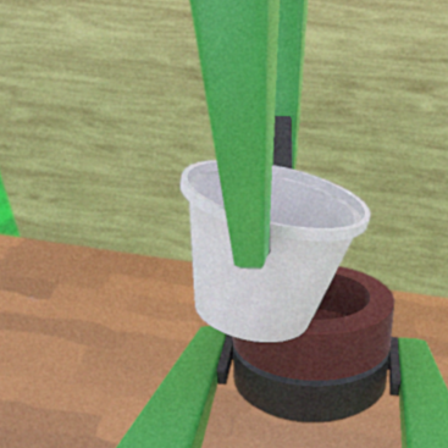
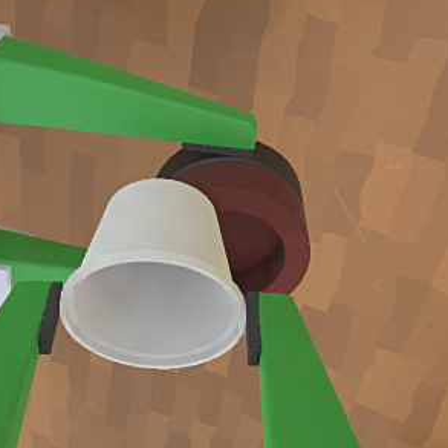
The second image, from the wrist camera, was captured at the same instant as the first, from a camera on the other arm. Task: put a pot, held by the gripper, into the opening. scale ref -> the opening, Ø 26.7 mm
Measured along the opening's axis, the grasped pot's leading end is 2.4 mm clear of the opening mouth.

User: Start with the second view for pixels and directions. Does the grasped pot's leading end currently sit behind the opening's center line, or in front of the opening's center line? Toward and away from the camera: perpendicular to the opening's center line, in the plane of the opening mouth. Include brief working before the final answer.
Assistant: The second view: leading end at (161, 218), opening at (227, 257)
The first view: leading end at (252, 310), opening at (313, 293)
Let g be the gap along the axis, d the offset away from the second view's camera, and s the offset to the right in the second view
s ≈ -15.3 mm
In the second view it looks -8.9 mm out along the axis: 0.63 g + 0.77 d + 0.05 s = -8.9
In the first view it looks -4.2 mm out along the axis: 0.9 g - 0.01 d + 0.43 s = -4.2
Solving: g = 2.5 mm, d = -12.6 mm
Final answer: in front

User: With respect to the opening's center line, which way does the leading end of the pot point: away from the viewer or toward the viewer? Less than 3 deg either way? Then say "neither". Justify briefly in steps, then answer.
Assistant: If it were straight, the pot would be seen about 37° from end-on
It's seen about 47° from end-on
Its tail end leans 47 - 37 = 10° away from the viewer, so its leading end points toward the viewer
Final answer: toward
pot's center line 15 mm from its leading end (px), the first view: (266, 246)
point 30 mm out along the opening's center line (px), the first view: (319, 168)
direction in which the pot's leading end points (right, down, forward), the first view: [-0.23, 0.88, 0.41]
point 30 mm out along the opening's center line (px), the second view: (229, 352)
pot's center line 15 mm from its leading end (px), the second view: (156, 271)
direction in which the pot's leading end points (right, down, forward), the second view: [0.06, -0.74, 0.67]
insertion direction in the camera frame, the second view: [0.05, -0.60, 0.80]
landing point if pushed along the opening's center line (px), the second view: (161, 211)
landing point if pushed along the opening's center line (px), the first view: (252, 320)
